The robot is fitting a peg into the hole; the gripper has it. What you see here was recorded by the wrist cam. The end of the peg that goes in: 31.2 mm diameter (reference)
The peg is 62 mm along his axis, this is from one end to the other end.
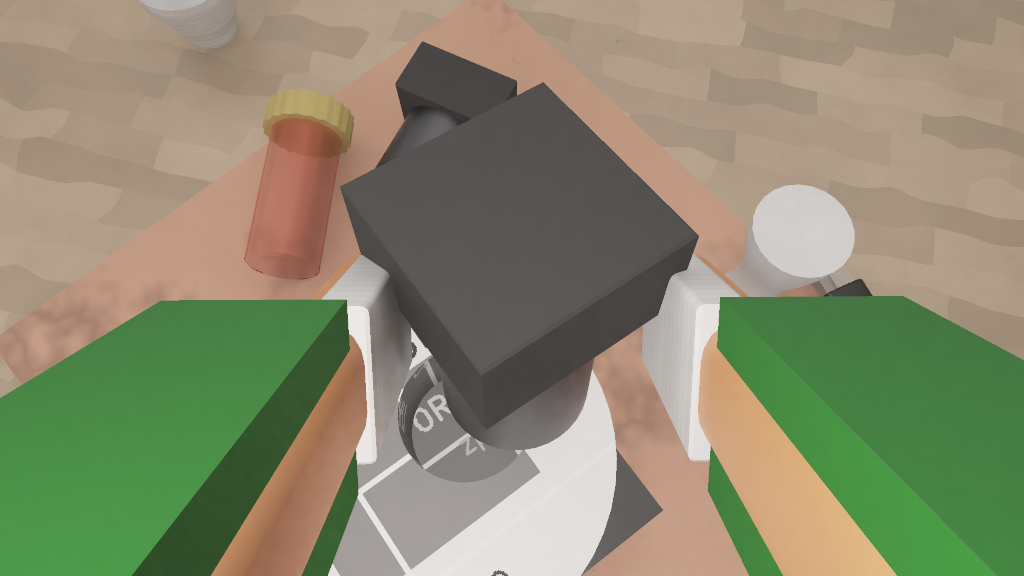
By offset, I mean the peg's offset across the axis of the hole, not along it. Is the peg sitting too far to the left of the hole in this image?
No
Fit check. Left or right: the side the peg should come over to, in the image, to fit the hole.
Left
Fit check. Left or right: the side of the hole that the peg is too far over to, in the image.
Right
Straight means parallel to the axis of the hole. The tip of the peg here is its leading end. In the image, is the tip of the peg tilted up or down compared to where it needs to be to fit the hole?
down
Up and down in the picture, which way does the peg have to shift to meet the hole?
Down
